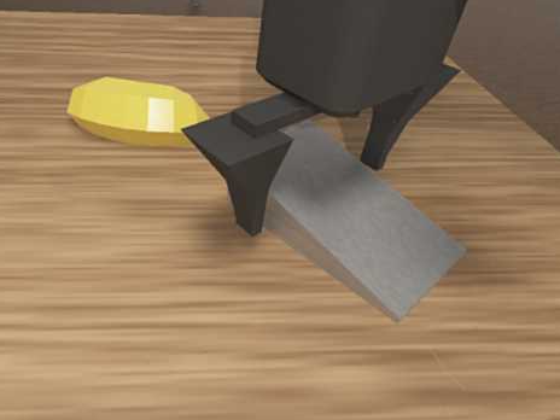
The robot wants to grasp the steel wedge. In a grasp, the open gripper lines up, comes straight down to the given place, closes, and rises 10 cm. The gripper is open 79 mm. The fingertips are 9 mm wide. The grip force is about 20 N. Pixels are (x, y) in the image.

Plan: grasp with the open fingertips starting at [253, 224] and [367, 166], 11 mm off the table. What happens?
It's held firmly, and lifts cleanly.
